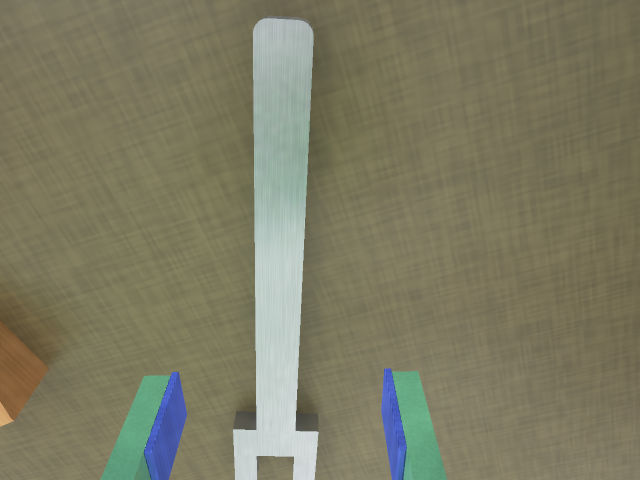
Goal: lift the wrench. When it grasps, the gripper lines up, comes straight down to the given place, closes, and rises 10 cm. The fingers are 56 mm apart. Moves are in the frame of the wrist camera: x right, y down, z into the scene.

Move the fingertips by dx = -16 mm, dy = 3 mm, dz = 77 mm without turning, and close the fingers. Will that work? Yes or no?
Yes

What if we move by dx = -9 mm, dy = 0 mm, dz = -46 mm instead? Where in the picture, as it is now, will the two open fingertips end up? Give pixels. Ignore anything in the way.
(66, 471) and (367, 466)

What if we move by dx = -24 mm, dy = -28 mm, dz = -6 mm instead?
(90, 297) and (298, 293)

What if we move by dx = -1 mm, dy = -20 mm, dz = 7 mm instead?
(187, 319) and (376, 316)

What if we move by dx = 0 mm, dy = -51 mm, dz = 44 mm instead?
(216, 219) and (367, 217)

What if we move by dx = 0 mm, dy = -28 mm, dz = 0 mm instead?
(183, 292) and (382, 289)

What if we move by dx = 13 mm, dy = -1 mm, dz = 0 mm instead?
(228, 390) and (427, 386)

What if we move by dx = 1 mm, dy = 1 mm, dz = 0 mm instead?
(188, 397) and (387, 394)

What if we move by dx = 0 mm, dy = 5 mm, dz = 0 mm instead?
(183, 411) and (382, 408)
